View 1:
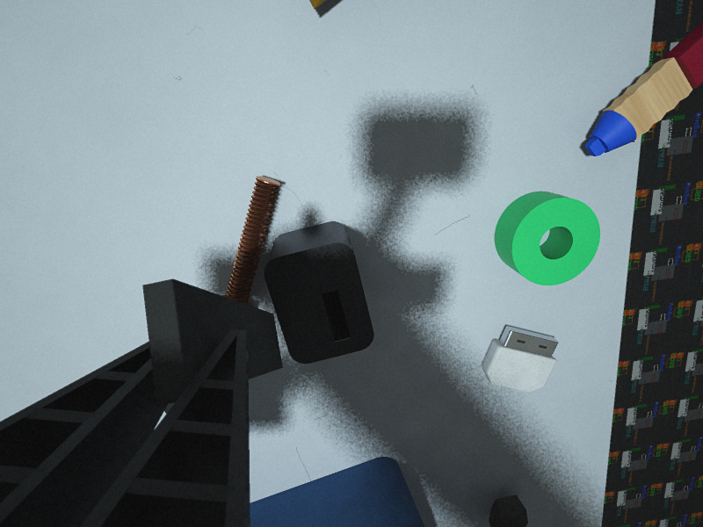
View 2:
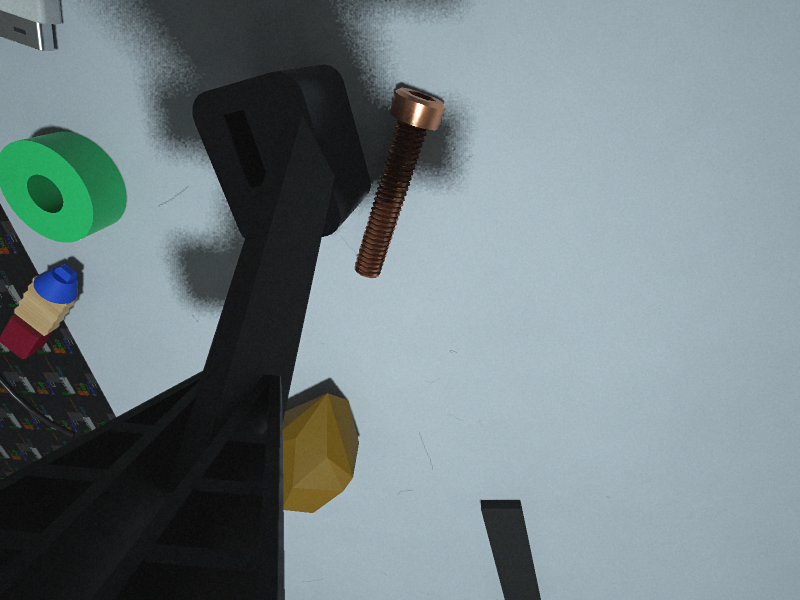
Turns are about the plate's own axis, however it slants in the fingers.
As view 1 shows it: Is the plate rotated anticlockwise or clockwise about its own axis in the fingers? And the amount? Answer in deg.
16° anticlockwise
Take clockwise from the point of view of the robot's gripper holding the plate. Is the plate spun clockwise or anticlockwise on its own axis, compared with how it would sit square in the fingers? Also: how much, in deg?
16° anticlockwise
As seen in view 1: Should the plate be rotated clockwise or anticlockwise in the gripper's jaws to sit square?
Clockwise
